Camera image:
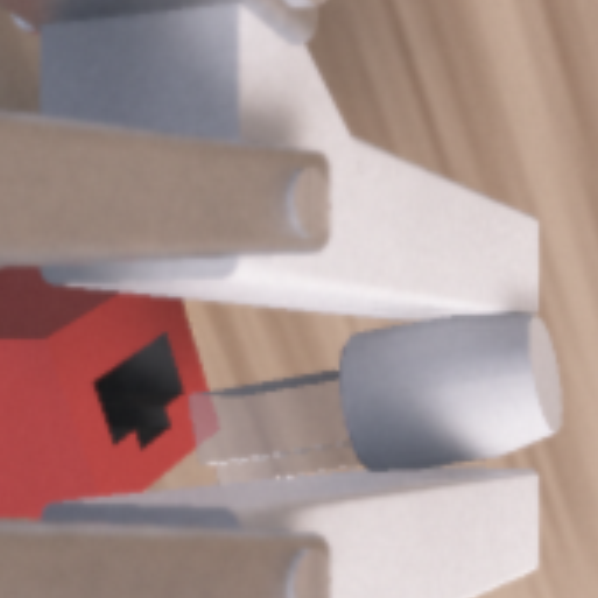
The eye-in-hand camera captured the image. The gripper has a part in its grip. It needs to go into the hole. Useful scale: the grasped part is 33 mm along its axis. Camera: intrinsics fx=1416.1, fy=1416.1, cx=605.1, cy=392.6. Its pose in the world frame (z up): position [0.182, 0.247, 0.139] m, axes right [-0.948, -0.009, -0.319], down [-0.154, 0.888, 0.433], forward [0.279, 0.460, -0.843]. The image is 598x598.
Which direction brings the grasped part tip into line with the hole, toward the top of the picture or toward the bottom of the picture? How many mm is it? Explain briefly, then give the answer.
Tip at (219, 430), hole at (140, 387)
Gap along the axis ≈ 8.0 mm
Pushed straight in, it lands at (151, 428)
Its miss has a component of 41.2 px toward the bottom of the picture
Scale that way ≈ 10.23 px/mm
Offset = 41.2 / 10.23 = 4.0 mm
Final answer: 4.0 mm up
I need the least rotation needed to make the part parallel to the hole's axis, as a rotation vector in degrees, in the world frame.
[-2, 14, -4]
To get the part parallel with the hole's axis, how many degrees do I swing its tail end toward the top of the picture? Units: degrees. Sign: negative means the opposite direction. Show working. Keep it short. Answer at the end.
Tip at (219, 430)
30 mm back along its center line: (519, 378)
If it were straight, that would be at (503, 435)
The difference has a component of 56.9 px toward the top of the picture
At about 11.01 px/mm, that's 56.9 / 11.01 = 5.2 mm
Its tail end leans asin(5.2 / 30) = 10° that way, so its tip points toward the bottom of the picture
Final answer: -10
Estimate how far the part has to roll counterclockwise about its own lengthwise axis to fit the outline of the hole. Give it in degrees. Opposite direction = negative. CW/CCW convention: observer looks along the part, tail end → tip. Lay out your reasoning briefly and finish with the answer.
Across its tip, its midline runs from (212, 385) to (226, 475)
Matched to the hole, that would run from (204, 389) to (234, 470)
So it's rolled about 26° clockwise
Final answer: +26
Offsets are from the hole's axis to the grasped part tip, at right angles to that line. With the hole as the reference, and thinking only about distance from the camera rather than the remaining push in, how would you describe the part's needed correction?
Closer to the camera
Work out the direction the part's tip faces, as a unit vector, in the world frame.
[0.94, 0.23, 0.24]
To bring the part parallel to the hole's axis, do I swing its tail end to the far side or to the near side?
near side
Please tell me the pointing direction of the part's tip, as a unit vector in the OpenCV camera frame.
[-0.97, 0.16, 0.17]
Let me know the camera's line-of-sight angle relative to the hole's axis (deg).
51
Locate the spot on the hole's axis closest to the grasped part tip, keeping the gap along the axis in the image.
(209, 387)
